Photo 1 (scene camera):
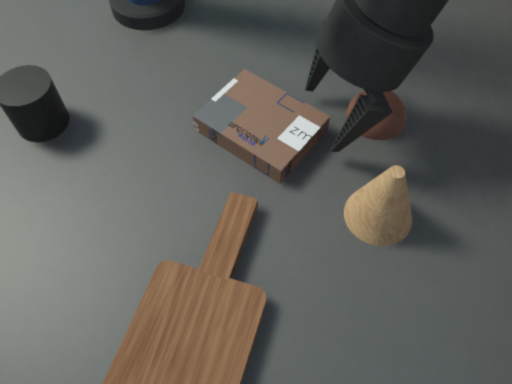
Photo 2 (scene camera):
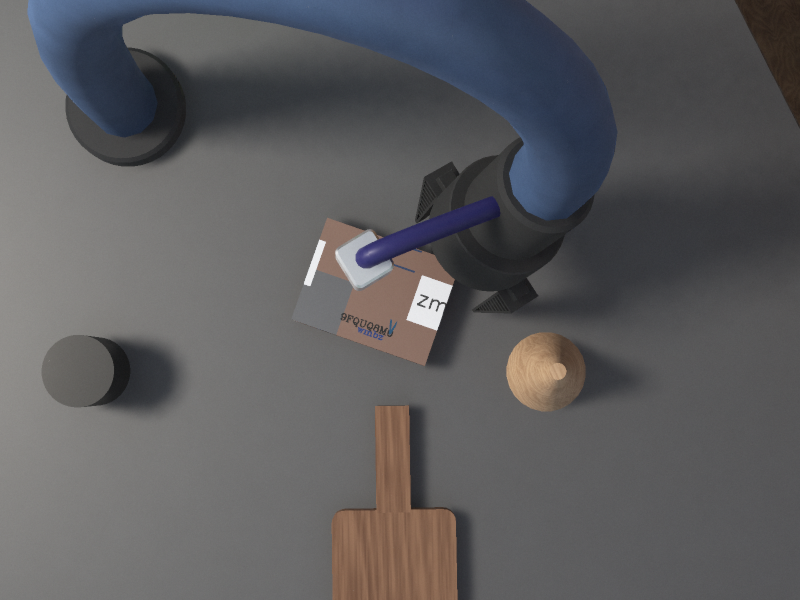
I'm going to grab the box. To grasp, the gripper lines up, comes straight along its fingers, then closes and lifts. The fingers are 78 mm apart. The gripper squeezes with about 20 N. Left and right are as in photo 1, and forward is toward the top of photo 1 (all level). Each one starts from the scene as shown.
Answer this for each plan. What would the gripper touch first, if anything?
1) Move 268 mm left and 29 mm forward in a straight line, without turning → The box
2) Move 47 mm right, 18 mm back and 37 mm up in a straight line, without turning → Nothing
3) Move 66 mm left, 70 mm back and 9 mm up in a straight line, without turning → The box
